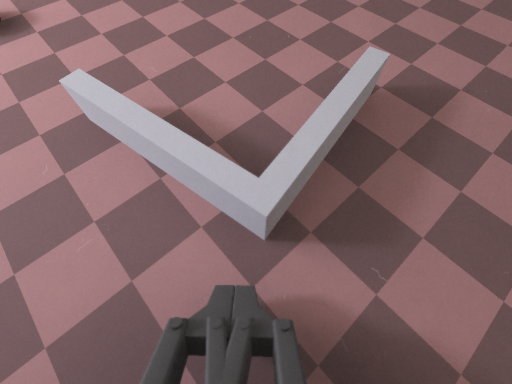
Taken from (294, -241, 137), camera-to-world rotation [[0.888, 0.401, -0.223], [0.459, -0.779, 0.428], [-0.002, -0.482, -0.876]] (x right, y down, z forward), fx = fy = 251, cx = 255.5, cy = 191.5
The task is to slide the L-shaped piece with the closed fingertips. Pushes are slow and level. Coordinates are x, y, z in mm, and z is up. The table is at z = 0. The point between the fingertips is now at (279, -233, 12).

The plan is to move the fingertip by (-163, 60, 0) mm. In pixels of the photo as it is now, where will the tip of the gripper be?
(78, 100)

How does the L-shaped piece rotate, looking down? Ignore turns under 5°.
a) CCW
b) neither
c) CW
b
